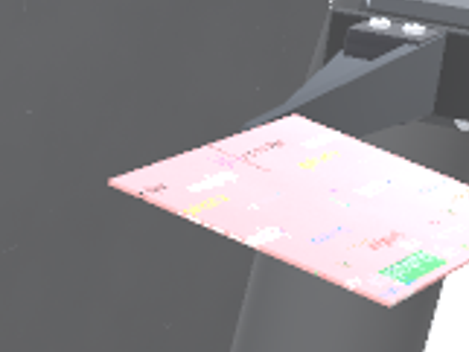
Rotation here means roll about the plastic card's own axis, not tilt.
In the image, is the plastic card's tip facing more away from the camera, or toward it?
Toward

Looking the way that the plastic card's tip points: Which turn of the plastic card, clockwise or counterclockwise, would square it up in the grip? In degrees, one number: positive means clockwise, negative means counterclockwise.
11
